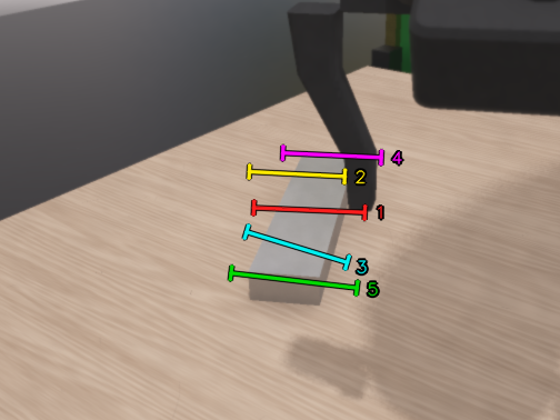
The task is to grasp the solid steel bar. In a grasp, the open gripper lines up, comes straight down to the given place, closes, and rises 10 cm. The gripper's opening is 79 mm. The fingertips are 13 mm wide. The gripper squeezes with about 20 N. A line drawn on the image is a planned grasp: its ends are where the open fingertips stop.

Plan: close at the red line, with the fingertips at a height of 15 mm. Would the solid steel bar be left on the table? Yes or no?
No
